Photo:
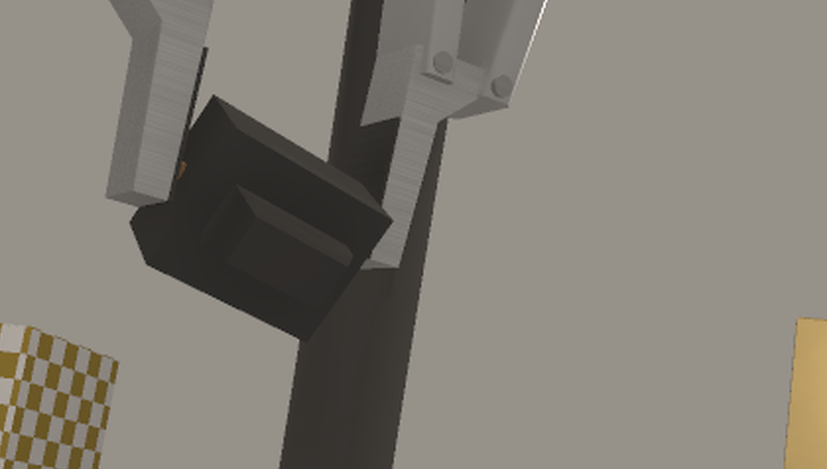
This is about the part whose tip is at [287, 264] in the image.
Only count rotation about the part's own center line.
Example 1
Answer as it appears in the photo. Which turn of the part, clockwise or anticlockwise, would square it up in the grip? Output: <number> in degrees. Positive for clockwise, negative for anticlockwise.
-12
